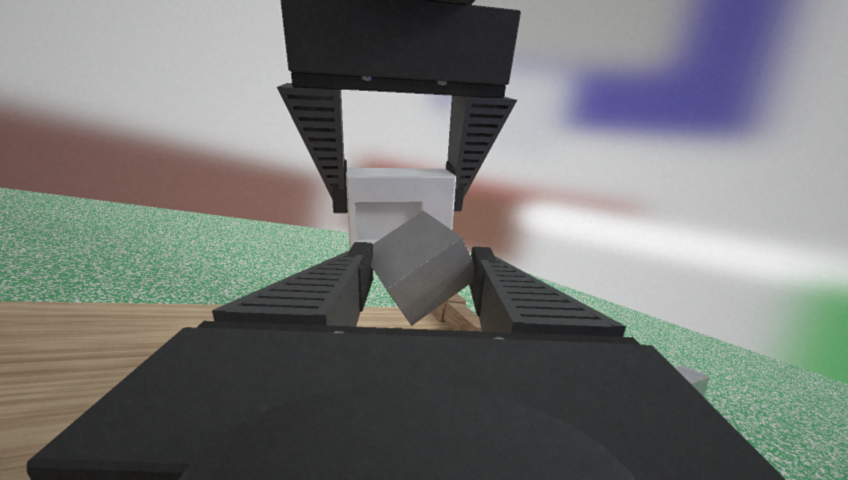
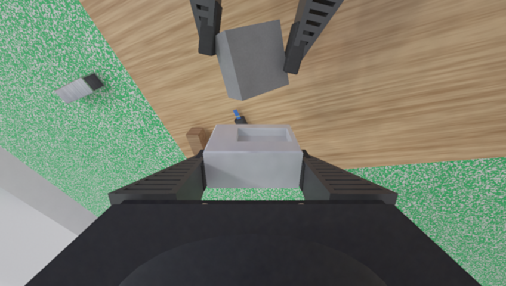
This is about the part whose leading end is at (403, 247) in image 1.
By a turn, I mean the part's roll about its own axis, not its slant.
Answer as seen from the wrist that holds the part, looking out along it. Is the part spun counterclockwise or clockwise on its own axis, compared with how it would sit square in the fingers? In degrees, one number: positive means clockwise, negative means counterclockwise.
-29

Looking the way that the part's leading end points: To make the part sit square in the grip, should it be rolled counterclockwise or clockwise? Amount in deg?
Clockwise, 29°

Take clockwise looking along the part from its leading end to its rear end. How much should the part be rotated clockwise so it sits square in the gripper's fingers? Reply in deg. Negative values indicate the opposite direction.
-29

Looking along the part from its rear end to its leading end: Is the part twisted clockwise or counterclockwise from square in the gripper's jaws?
Counterclockwise
